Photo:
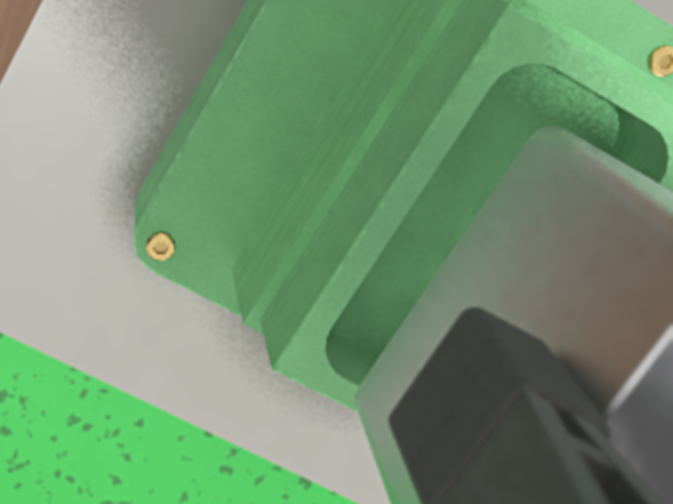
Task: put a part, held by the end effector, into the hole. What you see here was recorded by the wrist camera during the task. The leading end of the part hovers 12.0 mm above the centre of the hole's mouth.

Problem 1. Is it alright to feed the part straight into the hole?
Yes. It's lined up and straight, so slide it straight in.

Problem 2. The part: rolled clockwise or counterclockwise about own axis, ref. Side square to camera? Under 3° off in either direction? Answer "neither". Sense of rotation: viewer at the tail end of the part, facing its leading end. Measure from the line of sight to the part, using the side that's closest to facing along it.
counterclockwise
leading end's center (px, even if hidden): [507, 304]
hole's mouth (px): [491, 257]
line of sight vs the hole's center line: 27°
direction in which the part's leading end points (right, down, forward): [-0.02, -0.38, 0.93]
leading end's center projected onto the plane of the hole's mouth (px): [482, 271]
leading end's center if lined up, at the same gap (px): [517, 289]
